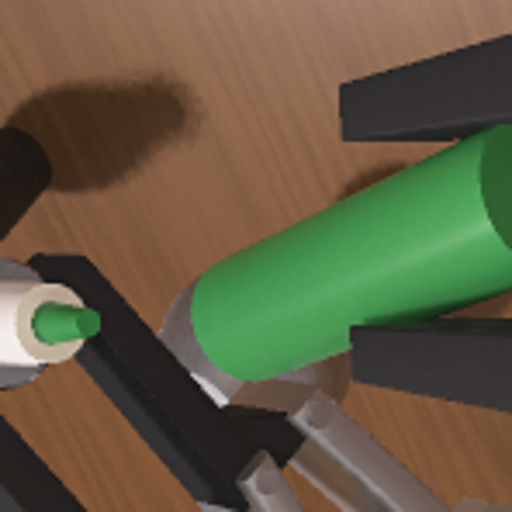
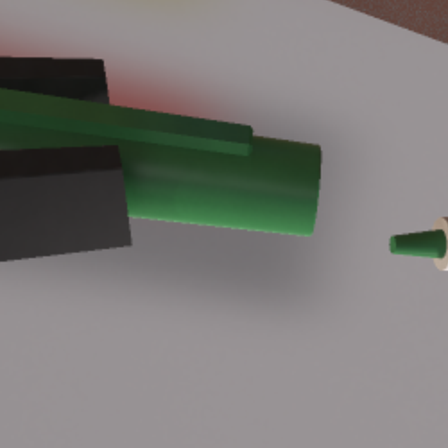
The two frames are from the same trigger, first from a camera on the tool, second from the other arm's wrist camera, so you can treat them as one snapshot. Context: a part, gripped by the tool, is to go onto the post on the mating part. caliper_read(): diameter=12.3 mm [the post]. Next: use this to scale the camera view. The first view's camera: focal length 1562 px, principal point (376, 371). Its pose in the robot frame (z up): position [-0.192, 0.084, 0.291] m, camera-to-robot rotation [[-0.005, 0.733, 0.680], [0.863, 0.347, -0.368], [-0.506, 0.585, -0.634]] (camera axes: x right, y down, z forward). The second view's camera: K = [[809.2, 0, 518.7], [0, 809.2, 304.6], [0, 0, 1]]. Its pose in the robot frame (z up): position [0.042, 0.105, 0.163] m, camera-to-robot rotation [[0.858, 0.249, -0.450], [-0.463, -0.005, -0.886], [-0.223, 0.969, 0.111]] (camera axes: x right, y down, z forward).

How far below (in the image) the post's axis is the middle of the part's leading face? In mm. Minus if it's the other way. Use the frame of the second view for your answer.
-10
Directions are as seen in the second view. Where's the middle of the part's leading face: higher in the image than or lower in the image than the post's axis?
Higher
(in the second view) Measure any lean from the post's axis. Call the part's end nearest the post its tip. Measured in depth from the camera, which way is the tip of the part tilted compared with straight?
Toward the camera
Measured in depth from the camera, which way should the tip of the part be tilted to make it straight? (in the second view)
Away from the camera
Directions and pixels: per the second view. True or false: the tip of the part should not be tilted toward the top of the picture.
False
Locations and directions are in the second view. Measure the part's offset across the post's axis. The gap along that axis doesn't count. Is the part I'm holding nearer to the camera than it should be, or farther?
It's nearer than it should be.
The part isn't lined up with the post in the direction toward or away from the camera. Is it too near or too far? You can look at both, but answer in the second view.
Too near
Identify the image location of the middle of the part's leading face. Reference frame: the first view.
(246, 319)
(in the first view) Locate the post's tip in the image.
(88, 322)
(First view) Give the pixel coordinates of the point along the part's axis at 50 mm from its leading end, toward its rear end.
(495, 212)
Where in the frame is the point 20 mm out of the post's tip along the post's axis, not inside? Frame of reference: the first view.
(167, 322)
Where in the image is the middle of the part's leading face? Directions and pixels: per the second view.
(315, 191)
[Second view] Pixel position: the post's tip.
(392, 244)
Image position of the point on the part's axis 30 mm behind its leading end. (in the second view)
(132, 167)
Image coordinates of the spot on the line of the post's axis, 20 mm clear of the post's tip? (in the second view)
(291, 246)
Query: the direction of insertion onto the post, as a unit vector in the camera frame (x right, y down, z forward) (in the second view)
[0.87, -0.05, 0.48]
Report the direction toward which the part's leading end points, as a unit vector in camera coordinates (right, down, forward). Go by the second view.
[0.94, 0.08, 0.33]
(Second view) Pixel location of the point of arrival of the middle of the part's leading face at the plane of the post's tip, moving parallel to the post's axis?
(407, 192)
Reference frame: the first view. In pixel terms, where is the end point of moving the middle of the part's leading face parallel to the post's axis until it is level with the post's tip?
(175, 320)
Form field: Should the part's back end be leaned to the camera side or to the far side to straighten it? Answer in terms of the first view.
The back end should be leaned 1.8° to the far side.
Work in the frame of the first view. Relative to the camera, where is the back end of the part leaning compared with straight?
Toward the camera
